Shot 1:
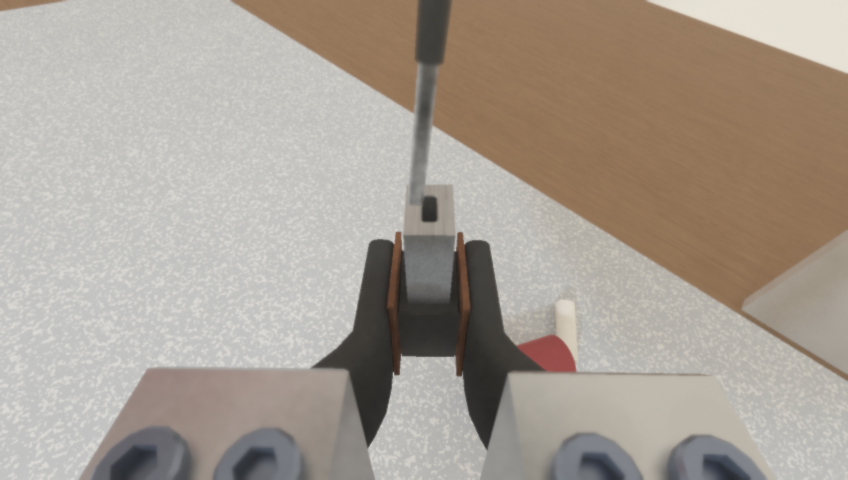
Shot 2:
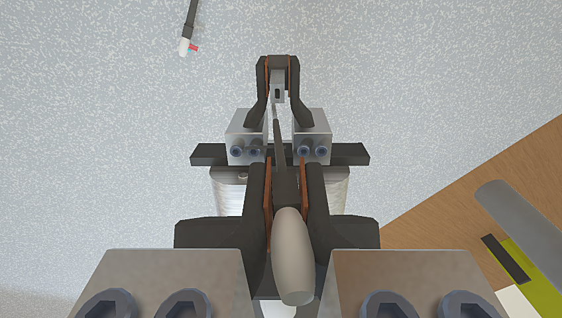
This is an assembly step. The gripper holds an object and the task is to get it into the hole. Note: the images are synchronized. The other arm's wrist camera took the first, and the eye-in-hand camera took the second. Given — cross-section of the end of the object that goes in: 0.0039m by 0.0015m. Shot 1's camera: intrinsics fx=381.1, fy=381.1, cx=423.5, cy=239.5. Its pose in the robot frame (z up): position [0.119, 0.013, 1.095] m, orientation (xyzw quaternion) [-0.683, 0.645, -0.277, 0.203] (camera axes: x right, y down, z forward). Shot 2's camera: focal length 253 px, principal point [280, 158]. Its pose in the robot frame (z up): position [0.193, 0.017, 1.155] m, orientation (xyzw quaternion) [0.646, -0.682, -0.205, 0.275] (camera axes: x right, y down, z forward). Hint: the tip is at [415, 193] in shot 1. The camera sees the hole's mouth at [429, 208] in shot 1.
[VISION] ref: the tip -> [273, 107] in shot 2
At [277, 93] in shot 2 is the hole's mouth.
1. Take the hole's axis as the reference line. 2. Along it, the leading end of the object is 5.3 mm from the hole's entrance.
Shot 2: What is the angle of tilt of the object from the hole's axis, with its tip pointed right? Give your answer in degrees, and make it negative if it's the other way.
-5
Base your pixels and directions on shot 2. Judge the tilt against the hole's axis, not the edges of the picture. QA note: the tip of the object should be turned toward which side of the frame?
Right
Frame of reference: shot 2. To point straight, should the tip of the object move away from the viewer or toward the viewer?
toward
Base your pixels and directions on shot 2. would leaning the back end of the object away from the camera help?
yes
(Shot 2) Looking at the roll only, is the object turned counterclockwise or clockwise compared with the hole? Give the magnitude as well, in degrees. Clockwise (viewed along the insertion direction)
0°
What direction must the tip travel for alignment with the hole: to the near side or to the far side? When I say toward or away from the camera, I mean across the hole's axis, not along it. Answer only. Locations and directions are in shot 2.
Near side
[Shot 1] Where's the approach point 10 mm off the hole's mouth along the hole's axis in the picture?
[430, 134]
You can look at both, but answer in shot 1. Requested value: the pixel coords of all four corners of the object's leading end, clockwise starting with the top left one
[409, 180], [423, 181], [422, 206], [407, 205]
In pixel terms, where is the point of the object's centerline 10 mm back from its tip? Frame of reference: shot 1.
[424, 97]
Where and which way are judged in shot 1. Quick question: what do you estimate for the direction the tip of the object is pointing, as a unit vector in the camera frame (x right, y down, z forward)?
[-0.09, 0.67, 0.74]
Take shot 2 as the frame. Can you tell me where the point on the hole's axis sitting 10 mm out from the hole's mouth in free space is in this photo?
[276, 106]
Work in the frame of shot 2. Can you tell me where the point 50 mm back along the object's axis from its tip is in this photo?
[286, 206]
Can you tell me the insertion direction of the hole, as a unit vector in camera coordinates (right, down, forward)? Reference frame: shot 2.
[0.01, -0.64, 0.77]
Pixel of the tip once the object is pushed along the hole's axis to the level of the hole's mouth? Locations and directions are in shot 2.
[273, 101]
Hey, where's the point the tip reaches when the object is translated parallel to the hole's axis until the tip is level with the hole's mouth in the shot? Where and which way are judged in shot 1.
[416, 228]
